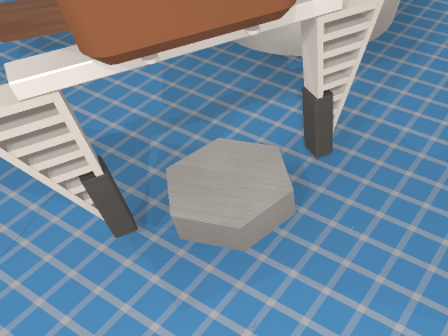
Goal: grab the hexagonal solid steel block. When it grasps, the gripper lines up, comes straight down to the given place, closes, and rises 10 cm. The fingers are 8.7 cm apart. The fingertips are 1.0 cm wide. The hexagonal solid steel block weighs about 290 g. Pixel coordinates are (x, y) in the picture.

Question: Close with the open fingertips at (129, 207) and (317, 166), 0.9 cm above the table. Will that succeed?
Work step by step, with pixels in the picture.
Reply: Way in: clear.
The fingers overlap it by 0.6 cm from their tips.
Width at the pads: 5.2 cm
Once gripped, the pads press on it head-on.
Weight: about 290 g
Center of mass: (231, 191), 0.2 cm horizontally from the middle of where it's gripped
The pads can hold that.
Answer: Yes.
